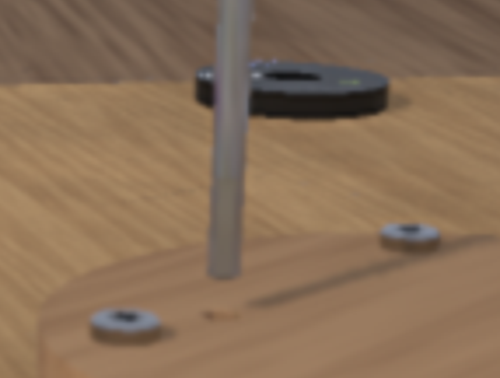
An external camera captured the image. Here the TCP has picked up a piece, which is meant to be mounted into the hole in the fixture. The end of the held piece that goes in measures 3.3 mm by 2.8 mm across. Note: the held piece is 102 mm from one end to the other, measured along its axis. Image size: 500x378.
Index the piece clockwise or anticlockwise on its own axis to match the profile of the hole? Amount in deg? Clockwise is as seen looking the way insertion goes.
Unclear from this view: probably between 15 degrees clockwise and 33 degrees anticlockwise. I'd look again from closer, or from another side.
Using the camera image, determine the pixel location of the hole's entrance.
(222, 315)
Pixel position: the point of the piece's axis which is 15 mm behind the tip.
(230, 123)
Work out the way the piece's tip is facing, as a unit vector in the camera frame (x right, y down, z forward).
[-0.03, 0.95, 0.30]
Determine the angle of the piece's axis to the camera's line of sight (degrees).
77
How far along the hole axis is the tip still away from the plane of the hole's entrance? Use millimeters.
4 mm
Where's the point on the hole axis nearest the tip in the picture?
(224, 276)
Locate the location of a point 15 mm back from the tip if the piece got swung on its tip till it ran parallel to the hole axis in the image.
(230, 123)
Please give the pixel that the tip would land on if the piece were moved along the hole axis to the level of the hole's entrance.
(221, 315)
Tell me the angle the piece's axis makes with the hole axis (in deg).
0
